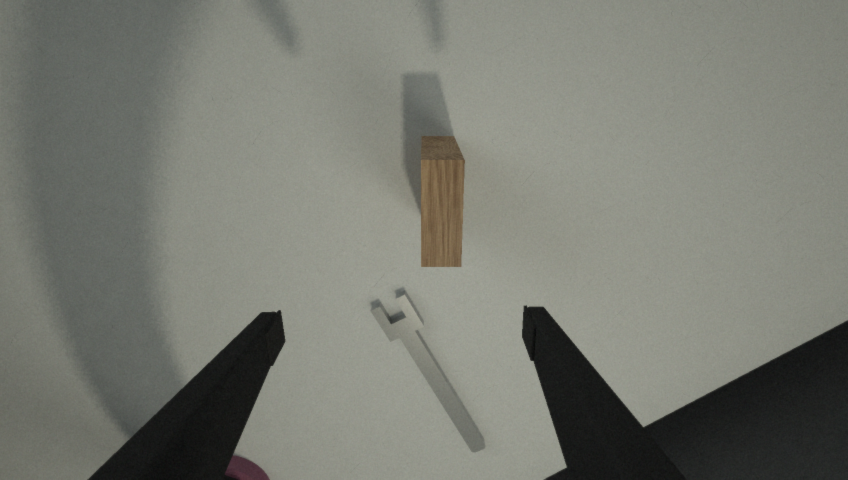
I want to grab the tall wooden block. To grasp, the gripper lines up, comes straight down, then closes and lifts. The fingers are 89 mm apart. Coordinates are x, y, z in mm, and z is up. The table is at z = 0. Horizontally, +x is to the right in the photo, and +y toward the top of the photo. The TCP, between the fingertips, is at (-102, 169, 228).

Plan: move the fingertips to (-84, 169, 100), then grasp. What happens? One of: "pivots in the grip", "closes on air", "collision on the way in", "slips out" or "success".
success
